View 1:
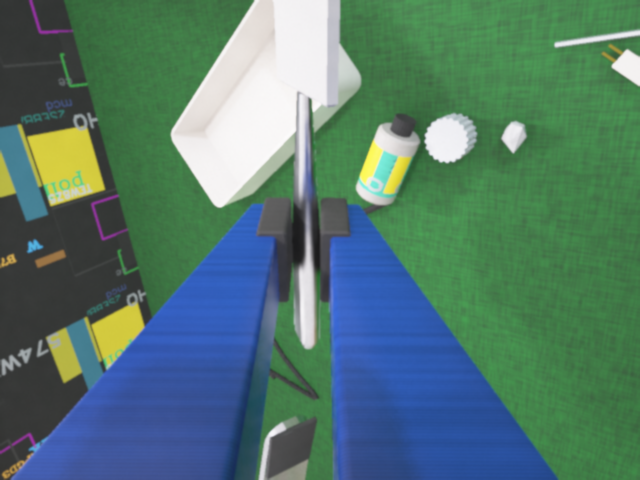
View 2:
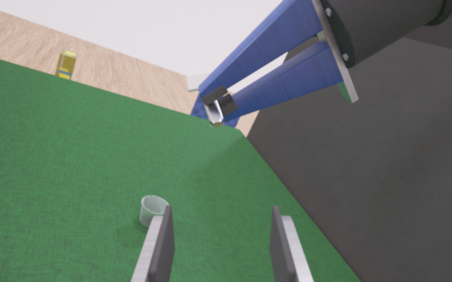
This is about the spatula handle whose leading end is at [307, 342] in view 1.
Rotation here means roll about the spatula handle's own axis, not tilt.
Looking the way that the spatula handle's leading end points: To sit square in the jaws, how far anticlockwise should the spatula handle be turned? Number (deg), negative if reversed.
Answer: -24
